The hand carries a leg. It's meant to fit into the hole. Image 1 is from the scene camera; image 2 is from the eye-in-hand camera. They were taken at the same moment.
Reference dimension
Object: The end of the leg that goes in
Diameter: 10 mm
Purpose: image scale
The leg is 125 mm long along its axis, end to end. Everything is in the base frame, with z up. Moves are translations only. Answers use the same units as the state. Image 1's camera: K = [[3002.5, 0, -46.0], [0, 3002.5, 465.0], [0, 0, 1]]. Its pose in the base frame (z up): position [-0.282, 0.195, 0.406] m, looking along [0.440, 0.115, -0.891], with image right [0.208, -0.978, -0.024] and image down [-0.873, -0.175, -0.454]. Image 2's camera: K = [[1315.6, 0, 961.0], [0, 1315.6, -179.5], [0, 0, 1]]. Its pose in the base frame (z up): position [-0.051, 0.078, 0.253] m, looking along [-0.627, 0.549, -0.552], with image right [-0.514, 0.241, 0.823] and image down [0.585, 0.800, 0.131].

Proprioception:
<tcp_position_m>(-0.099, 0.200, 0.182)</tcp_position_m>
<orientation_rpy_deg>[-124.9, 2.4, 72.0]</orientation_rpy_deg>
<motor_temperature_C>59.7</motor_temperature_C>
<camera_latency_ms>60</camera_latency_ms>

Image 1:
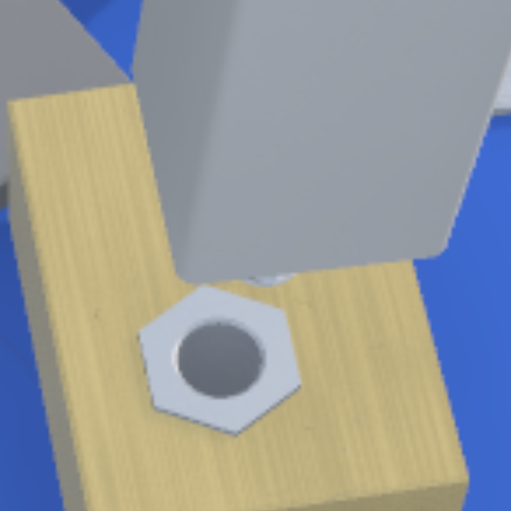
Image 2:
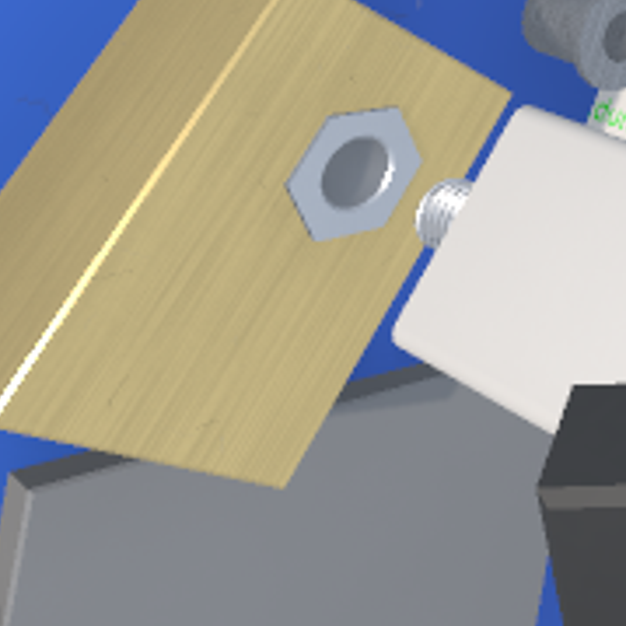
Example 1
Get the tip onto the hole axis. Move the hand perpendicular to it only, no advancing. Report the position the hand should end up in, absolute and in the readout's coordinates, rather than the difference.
(-0.100, 0.204, 0.182)
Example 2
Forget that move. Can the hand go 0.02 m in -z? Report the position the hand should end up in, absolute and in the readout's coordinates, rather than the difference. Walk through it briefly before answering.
Now at (-0.099, 0.200, 0.182)
Move by (0.000, 0.000, -0.020)
x: -0.099 + 0.000 = -0.099
y: 0.200 + 0.000 = 0.200
z: 0.182 - 0.020 = 0.162
=> (-0.099, 0.200, 0.162)
